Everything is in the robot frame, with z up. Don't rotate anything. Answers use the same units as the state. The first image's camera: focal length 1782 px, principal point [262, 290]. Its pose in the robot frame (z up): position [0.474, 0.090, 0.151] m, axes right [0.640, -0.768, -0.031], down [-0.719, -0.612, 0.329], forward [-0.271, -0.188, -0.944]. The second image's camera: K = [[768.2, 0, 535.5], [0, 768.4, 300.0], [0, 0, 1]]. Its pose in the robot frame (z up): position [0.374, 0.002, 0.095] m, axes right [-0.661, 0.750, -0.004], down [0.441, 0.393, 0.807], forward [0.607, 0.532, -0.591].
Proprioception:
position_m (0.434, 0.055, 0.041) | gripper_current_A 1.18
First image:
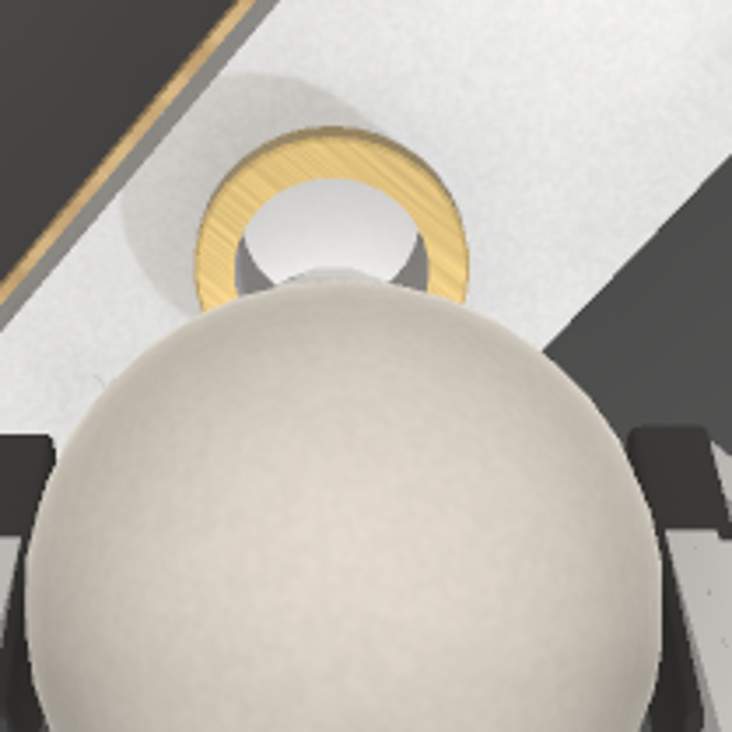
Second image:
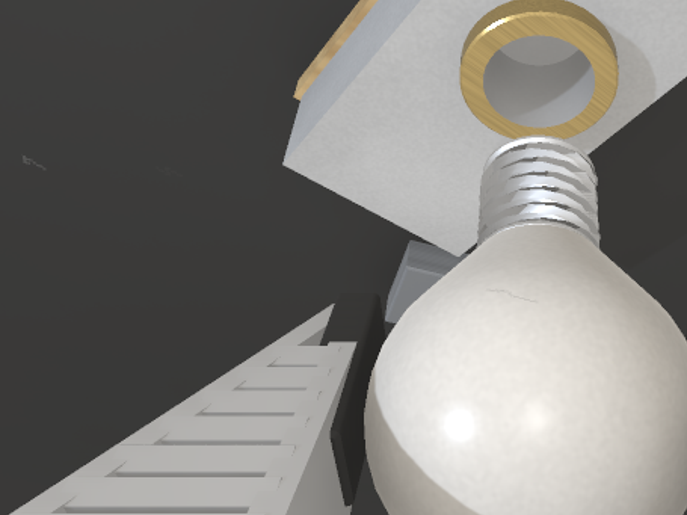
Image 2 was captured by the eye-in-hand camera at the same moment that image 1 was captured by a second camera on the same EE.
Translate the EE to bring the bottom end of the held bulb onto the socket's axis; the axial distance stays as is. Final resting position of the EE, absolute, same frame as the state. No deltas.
(0.434, 0.055, 0.041)
